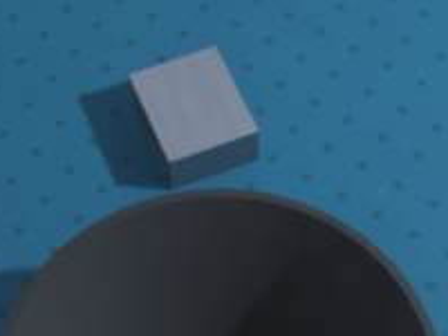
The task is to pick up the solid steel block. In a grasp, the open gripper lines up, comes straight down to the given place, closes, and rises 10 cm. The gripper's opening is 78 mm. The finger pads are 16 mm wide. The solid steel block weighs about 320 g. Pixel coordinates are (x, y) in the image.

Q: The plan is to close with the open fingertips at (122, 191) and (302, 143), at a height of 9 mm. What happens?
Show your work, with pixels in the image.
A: Way in: clear.
The fingers overlap it by 13 mm from their tips.
Width at the pads: 39 mm
Once gripped, the pads press on it head-on.
Weight: about 320 g
Center of mass: (193, 117), 22 mm horizontally from the middle of where it's gripped
The pads can hold that.
Answer: It's held firmly, and lifts cleanly.
